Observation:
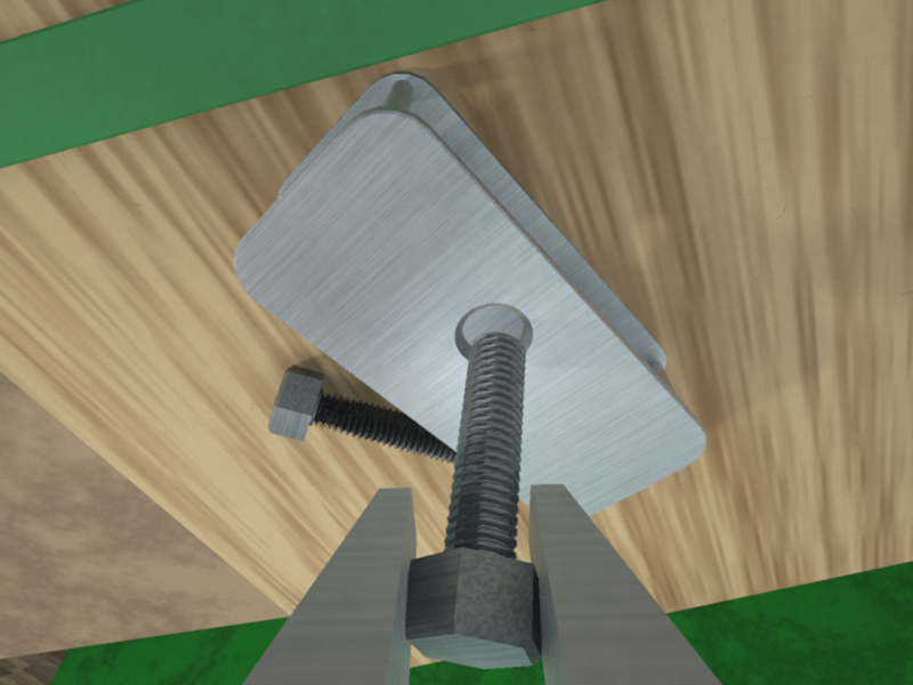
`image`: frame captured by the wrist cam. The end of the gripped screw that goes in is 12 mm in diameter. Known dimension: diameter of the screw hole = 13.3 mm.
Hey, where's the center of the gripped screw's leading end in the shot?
x=498, y=349

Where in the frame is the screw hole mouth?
x=493, y=336

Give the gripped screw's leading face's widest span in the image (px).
55

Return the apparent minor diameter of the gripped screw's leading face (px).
36

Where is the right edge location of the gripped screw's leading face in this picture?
x=525, y=350

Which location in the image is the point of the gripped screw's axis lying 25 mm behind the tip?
x=488, y=454

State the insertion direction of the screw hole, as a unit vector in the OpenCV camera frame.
[0.00, -0.58, 0.81]

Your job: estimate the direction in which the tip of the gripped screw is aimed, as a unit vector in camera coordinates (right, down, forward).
[0.12, -0.74, 0.66]

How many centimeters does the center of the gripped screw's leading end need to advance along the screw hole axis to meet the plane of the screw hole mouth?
0.2 cm

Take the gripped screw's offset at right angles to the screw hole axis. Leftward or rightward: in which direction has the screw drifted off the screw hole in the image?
Rightward

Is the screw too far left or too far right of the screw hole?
right

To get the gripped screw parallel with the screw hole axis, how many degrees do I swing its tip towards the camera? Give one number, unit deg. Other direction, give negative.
-12

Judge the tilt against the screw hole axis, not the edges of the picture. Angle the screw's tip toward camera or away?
away

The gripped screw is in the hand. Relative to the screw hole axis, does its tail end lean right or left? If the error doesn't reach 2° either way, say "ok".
Left

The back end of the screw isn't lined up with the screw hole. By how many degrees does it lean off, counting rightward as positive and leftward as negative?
-8°

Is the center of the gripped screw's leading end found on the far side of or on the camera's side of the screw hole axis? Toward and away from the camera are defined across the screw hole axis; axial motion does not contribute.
Far side

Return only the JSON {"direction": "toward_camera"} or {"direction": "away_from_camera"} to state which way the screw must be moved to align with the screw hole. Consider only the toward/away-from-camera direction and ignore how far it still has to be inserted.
{"direction": "toward_camera"}
